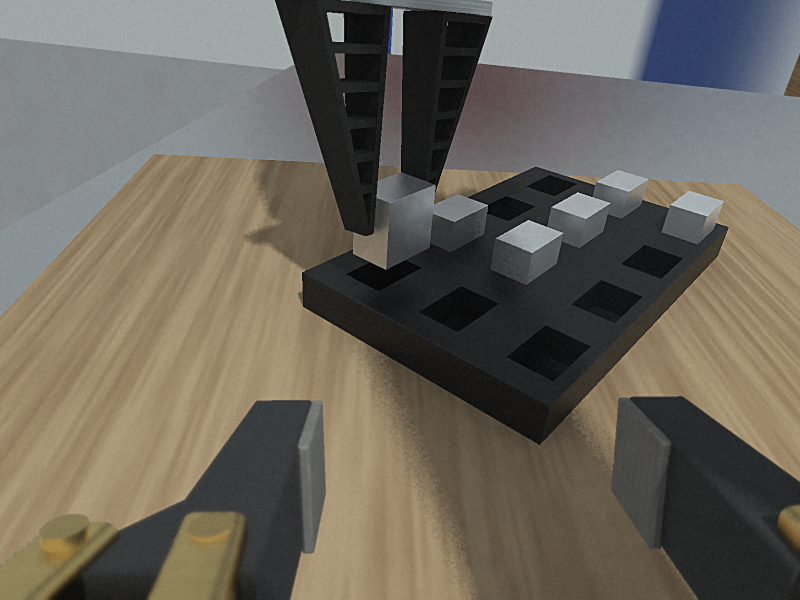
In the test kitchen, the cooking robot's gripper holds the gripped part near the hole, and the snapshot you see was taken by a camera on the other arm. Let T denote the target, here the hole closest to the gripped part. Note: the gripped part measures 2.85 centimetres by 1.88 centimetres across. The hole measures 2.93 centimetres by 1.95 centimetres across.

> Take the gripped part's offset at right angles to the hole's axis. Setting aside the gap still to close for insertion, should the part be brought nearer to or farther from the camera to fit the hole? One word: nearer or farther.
farther

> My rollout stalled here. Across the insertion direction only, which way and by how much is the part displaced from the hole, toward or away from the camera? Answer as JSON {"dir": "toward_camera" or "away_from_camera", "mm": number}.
{"dir": "toward_camera", "mm": 4.2}

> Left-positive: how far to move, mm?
2.8 mm
